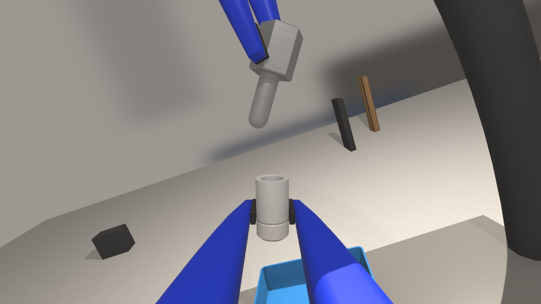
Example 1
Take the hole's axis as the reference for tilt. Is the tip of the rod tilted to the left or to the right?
The tip is tilted to the left.
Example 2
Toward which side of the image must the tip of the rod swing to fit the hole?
Right
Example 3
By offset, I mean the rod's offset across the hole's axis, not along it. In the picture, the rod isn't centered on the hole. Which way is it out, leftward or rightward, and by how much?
Leftward, 7 mm
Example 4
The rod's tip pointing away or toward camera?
toward
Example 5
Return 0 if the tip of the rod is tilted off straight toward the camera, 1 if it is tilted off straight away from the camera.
0
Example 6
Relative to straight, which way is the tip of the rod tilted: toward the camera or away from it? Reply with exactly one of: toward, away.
toward
